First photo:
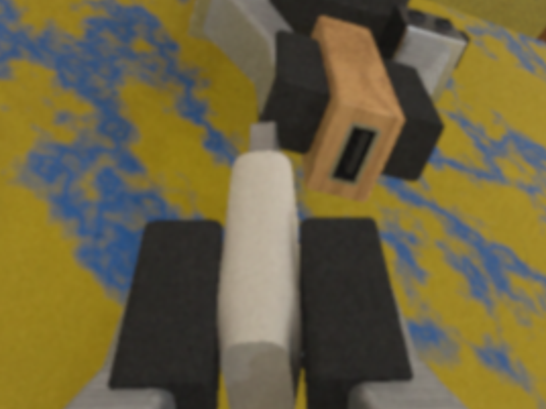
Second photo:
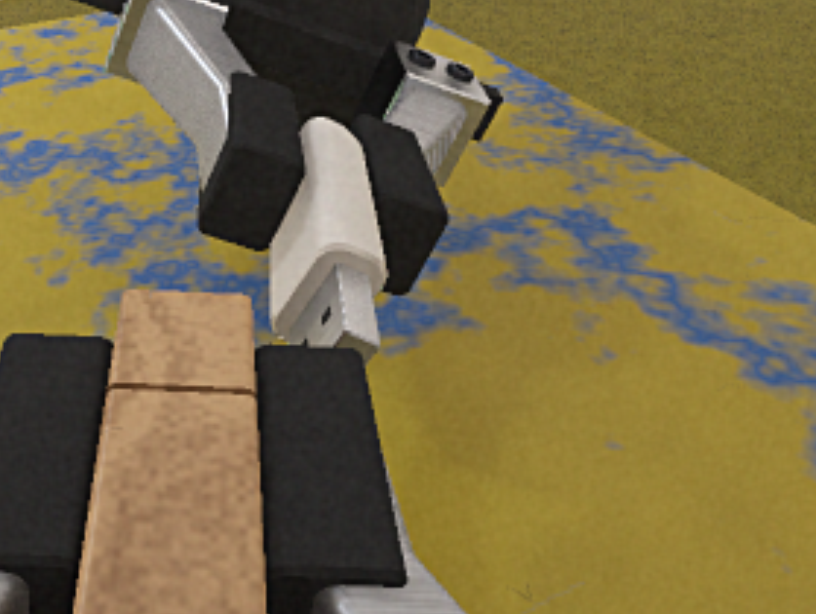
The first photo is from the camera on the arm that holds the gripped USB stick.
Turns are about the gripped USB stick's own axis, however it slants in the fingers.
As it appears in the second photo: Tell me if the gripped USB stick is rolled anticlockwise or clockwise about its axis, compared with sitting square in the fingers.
Clockwise
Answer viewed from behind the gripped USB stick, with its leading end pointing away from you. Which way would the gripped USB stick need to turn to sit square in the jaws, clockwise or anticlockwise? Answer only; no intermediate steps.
Clockwise
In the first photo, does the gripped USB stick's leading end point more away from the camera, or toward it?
Away
